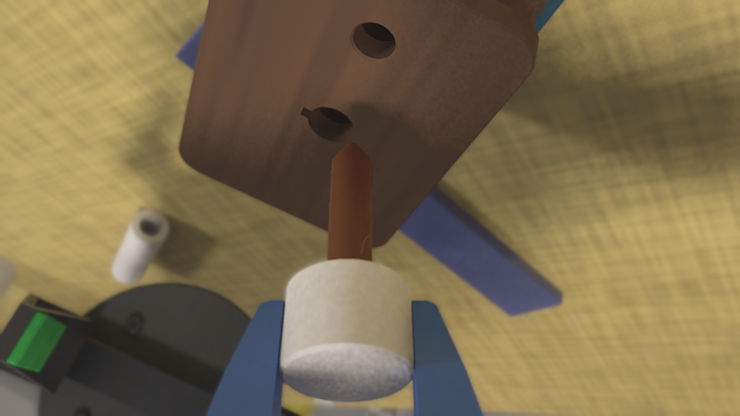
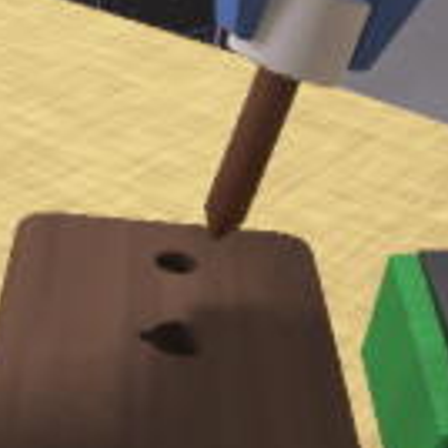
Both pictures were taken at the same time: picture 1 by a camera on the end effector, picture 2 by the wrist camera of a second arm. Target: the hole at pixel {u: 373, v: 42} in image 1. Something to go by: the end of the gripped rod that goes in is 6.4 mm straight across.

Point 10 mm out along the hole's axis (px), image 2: x=184, y=205
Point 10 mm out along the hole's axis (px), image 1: x=355, y=84
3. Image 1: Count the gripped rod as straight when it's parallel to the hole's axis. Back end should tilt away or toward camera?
away
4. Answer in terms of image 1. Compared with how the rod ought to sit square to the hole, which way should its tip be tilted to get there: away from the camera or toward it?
Toward it
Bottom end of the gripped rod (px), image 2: x=214, y=236
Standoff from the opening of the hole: 11 mm
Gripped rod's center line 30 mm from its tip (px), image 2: x=290, y=45
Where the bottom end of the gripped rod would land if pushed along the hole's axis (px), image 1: x=370, y=99
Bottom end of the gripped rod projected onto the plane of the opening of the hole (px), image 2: x=205, y=302
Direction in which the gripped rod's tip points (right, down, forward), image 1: [0.00, -0.78, 0.62]
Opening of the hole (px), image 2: x=177, y=261
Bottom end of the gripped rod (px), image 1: x=352, y=146
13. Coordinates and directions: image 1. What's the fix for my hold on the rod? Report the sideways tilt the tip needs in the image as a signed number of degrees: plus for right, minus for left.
15°
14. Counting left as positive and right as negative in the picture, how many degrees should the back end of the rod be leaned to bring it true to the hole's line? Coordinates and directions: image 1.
15°
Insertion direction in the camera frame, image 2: [-0.07, 0.90, 0.44]
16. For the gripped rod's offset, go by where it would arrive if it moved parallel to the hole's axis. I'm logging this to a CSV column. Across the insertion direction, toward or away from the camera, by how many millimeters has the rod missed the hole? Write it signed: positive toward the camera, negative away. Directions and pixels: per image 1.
-12
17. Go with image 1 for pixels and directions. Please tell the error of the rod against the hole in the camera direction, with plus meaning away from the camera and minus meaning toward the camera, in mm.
+12 mm
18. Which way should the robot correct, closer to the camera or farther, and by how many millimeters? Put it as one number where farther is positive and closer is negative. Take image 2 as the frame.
+11 mm
